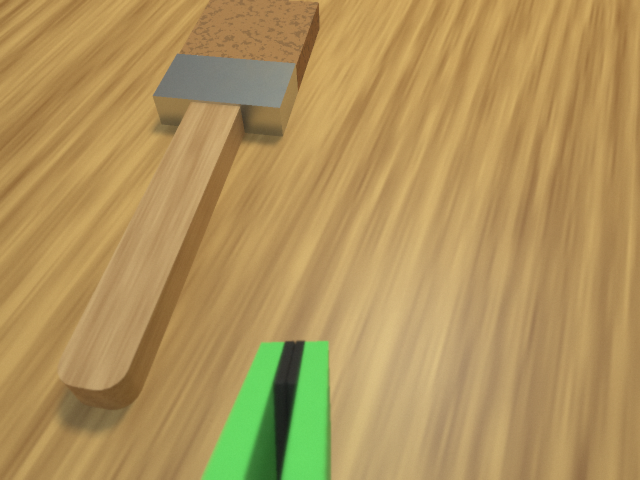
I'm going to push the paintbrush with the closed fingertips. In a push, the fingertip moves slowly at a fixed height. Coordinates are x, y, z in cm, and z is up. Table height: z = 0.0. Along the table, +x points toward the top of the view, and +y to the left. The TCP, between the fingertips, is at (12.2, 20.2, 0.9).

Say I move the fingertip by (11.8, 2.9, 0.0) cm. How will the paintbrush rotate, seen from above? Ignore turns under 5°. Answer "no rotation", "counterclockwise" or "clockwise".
no rotation

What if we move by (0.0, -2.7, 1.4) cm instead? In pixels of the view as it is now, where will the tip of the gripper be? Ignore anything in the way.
(414, 357)

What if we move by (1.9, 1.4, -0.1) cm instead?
(246, 320)
